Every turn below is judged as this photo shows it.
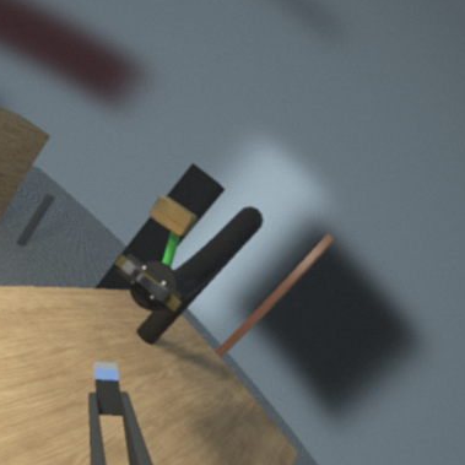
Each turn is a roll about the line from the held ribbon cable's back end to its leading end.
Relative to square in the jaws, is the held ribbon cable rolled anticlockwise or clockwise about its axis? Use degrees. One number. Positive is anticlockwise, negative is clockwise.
-5
